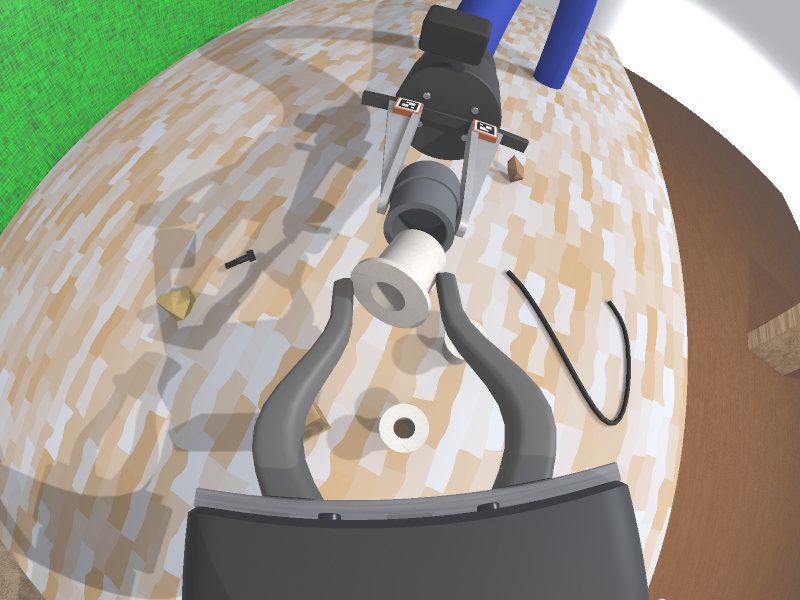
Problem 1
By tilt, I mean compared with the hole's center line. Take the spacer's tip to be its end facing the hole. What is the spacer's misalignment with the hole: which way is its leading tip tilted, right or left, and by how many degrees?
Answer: Right, 17 degrees
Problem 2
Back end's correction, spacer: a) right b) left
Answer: a
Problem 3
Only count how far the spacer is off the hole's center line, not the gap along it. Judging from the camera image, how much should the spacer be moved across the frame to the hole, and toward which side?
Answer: 2.1 mm toward the left
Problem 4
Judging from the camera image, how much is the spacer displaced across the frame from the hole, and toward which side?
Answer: 2.1 mm toward the right
